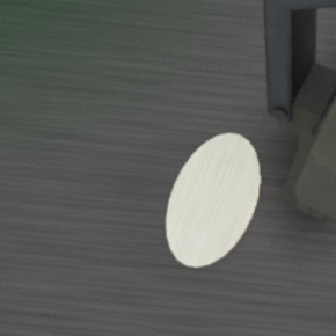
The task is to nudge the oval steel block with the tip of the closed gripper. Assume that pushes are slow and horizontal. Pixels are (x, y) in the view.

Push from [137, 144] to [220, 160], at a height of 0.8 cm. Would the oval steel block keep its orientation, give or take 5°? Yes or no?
No
